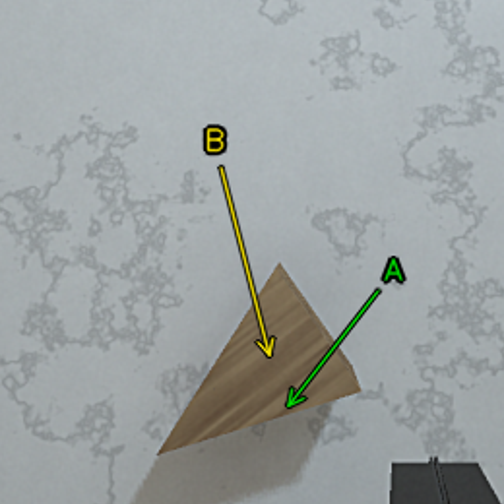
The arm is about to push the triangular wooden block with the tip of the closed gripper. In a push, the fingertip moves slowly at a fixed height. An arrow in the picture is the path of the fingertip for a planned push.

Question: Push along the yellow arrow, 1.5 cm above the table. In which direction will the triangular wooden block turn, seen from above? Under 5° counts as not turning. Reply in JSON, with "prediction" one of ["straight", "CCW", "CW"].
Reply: {"prediction": "CW"}
